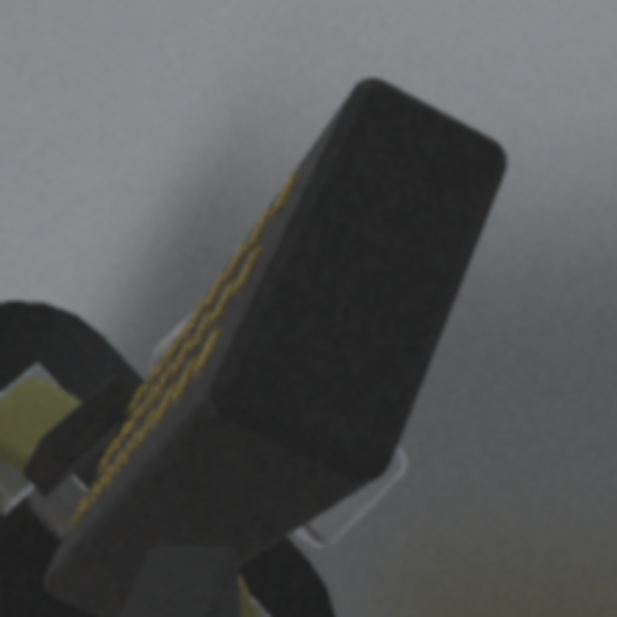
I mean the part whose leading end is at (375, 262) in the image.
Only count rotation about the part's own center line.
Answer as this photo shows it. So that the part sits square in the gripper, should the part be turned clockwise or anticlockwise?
Clockwise
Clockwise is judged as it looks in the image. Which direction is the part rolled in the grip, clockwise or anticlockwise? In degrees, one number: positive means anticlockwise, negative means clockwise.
22
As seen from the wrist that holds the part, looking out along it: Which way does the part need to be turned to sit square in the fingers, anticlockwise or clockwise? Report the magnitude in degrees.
Anticlockwise, 22°
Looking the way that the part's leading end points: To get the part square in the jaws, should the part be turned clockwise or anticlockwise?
Anticlockwise
